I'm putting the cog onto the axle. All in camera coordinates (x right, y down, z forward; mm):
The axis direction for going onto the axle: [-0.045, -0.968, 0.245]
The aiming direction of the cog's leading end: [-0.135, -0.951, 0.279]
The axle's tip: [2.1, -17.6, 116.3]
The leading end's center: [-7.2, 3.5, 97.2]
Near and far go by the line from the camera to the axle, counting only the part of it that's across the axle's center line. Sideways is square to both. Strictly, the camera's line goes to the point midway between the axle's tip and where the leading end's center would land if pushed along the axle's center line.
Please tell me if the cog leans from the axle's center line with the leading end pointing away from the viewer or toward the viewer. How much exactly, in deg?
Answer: 2° away

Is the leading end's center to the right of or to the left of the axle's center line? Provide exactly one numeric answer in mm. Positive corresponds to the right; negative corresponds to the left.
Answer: -11

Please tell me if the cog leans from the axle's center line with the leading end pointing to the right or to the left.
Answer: Left

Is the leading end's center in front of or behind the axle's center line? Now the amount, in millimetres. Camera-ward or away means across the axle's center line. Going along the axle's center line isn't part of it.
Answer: 13 mm in front
